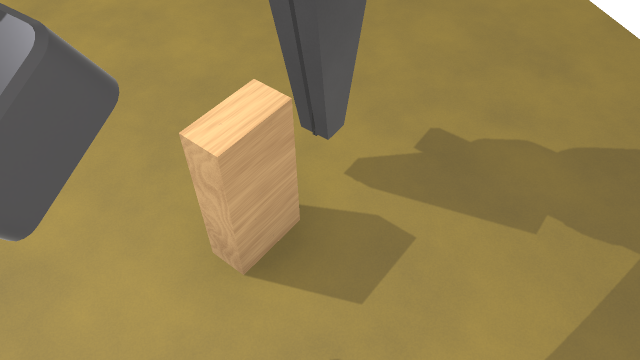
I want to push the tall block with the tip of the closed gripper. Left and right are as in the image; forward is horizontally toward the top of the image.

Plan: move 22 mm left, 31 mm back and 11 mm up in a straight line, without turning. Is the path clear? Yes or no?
No
